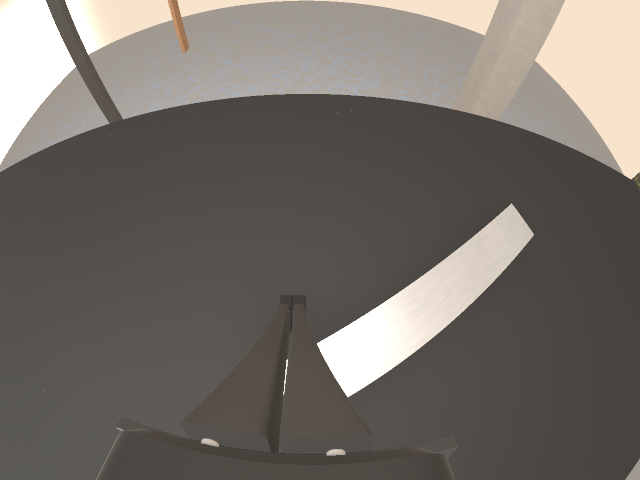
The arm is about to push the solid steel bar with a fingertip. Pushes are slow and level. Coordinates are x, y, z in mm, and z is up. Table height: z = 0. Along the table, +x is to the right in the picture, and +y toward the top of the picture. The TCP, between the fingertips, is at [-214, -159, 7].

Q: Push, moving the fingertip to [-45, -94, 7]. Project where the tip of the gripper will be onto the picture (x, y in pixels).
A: [494, 221]

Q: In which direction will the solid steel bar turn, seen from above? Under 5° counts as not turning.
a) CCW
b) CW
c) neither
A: c
